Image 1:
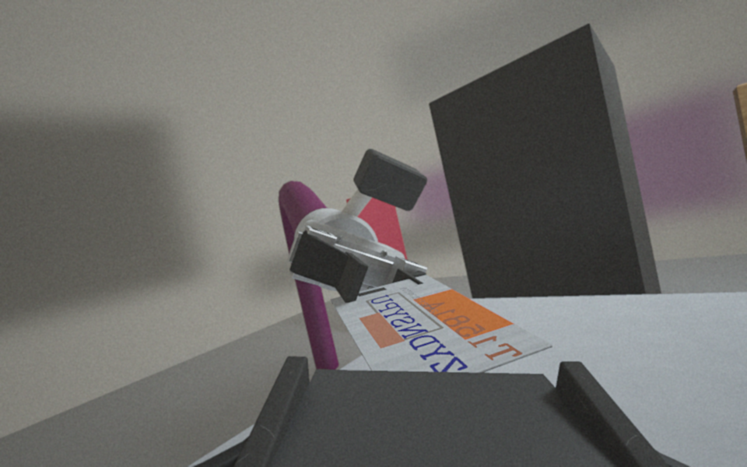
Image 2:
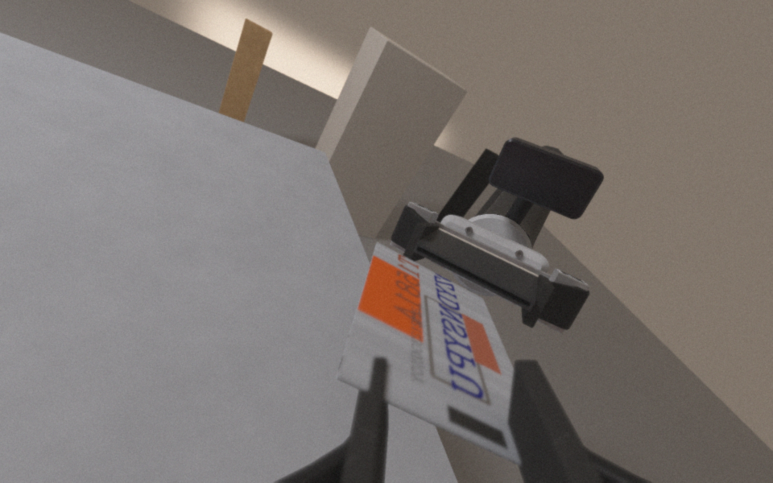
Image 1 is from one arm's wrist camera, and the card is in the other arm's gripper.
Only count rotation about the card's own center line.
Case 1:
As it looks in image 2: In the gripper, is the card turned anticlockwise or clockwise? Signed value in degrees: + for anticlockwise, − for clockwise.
-29
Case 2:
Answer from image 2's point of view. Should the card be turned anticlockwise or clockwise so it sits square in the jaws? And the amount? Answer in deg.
anticlockwise, 29°
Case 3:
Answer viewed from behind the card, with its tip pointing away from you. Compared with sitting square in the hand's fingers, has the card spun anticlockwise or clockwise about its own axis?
clockwise
